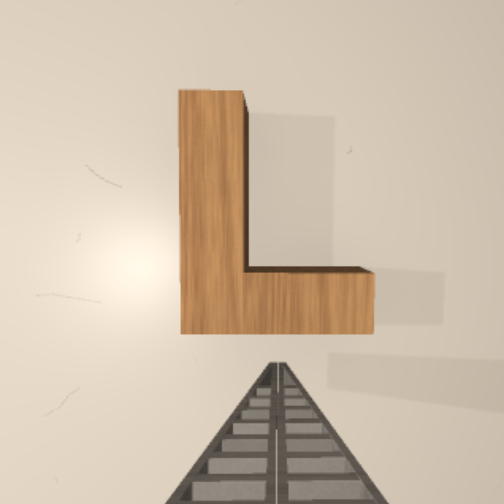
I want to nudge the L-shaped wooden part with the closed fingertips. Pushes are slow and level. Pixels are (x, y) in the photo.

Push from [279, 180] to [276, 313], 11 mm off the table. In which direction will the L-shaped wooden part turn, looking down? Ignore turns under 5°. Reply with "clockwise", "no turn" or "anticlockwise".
clockwise
